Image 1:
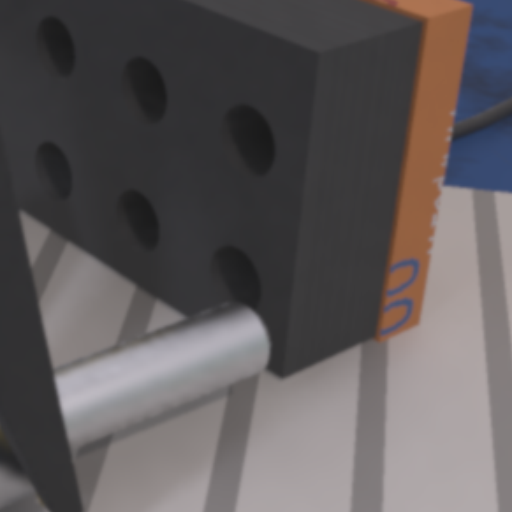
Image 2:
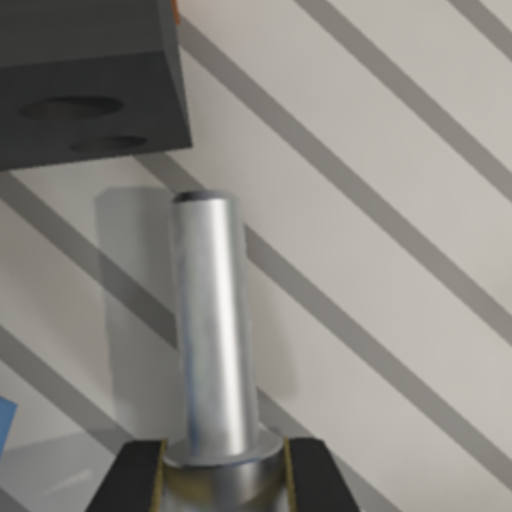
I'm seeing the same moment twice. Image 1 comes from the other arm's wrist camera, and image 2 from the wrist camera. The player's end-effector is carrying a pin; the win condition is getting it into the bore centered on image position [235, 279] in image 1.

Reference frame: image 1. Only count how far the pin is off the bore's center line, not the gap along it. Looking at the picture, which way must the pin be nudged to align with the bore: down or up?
Up
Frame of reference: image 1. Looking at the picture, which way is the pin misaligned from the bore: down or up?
Down
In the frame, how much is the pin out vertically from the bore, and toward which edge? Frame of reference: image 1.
10 mm, toward the bottom edge
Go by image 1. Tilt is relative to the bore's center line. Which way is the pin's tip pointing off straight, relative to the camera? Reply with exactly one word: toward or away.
toward
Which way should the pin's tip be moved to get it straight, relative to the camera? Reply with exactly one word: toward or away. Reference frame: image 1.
away
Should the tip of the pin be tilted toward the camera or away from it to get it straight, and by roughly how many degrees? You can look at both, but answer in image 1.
Away from the camera, 4°
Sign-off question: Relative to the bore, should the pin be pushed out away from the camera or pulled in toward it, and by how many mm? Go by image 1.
Out away from the camera, 11 mm
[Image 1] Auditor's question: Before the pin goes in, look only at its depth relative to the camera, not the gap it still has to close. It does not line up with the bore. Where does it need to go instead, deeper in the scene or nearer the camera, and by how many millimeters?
Deeper in the scene, 11 mm
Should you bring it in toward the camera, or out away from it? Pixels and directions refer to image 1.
Out away from it
